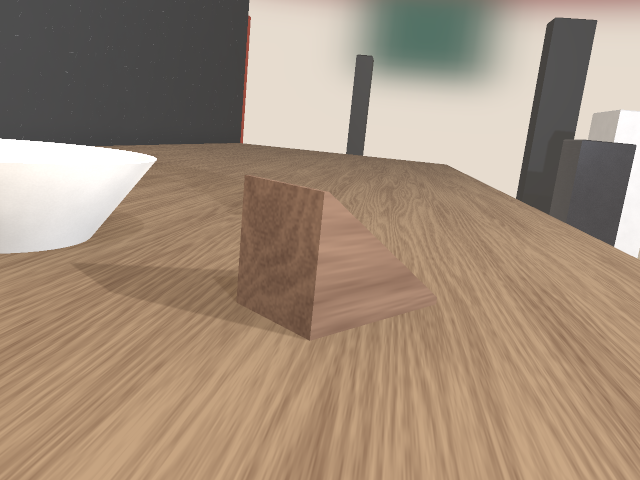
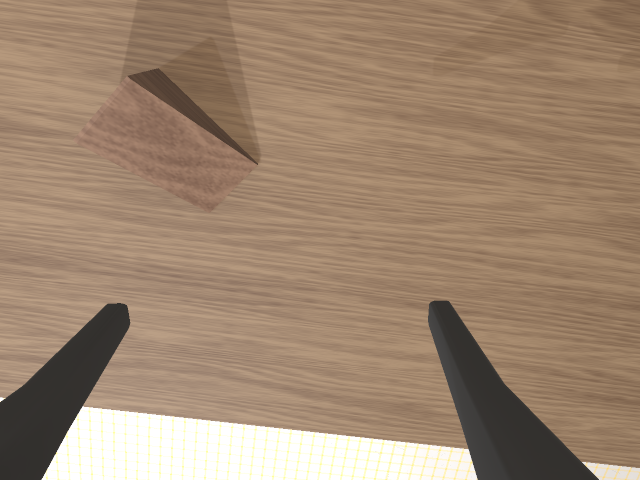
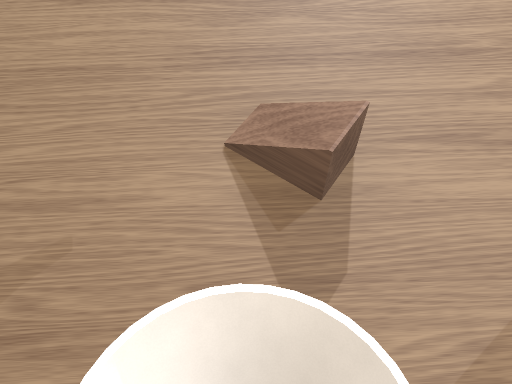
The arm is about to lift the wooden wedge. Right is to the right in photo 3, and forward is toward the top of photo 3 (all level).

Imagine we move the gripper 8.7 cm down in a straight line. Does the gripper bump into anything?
No.
